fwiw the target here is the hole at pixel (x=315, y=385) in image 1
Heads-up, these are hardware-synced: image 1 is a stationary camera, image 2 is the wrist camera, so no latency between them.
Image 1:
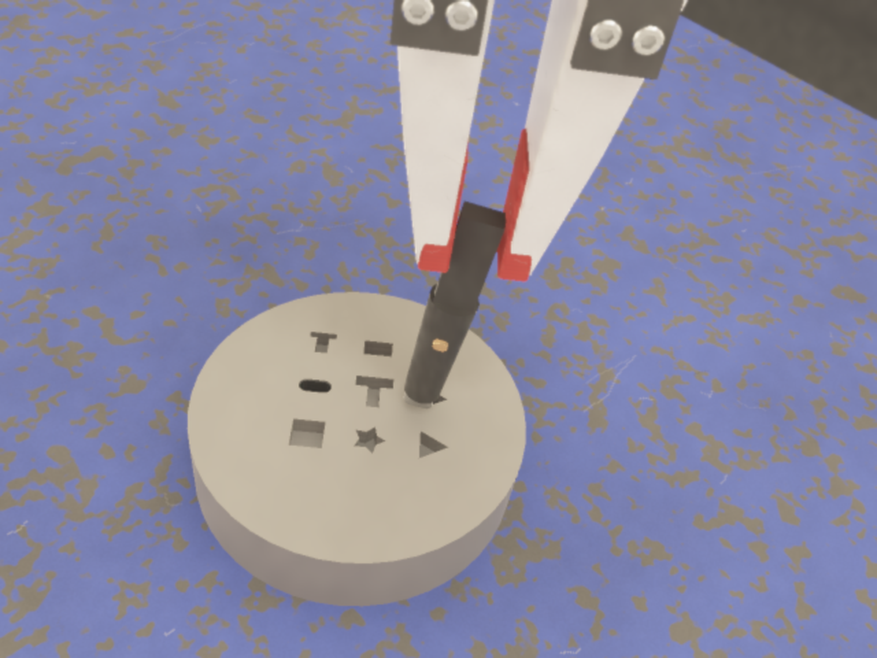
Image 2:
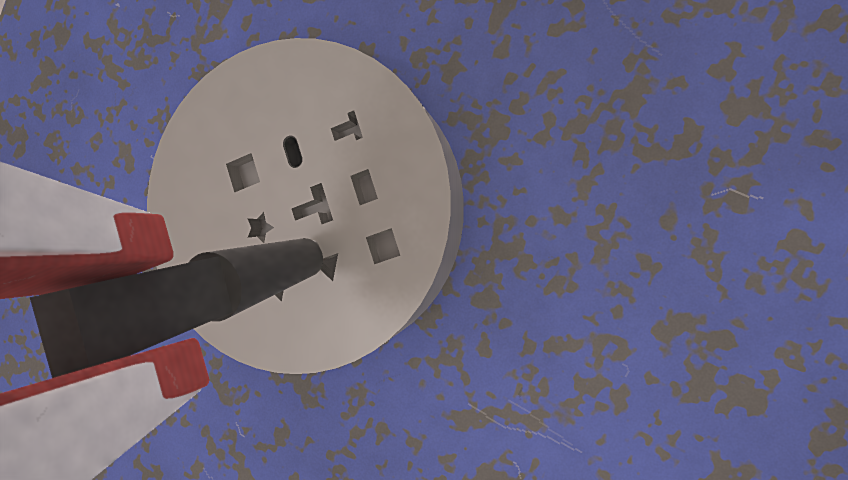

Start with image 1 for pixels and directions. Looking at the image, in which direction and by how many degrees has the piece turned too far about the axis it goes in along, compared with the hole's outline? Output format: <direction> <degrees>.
clockwise 7.2
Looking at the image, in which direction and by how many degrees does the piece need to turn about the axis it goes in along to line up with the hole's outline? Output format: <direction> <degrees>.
counterclockwise 7.2
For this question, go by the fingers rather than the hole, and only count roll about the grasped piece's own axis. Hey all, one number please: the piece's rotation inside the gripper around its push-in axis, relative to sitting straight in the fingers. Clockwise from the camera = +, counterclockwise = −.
7.2°
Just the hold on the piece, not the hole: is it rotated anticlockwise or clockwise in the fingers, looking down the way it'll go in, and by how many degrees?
Clockwise, 7.2°
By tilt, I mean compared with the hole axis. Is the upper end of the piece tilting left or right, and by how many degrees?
Right, 6.3 degrees
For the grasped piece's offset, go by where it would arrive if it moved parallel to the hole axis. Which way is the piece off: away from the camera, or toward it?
toward
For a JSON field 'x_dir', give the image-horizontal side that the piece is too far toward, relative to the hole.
right
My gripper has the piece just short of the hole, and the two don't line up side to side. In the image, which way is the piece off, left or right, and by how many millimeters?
Right, 32.2 mm
